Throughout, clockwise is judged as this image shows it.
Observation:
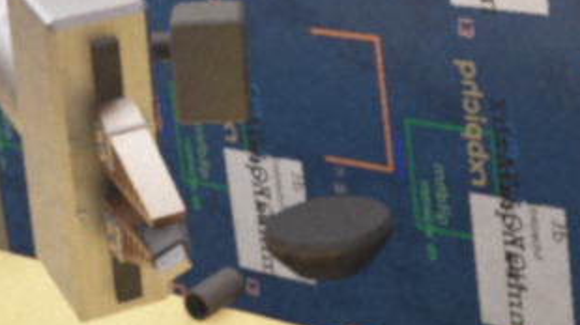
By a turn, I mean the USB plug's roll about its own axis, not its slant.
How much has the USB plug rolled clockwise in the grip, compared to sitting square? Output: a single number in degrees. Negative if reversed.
-28
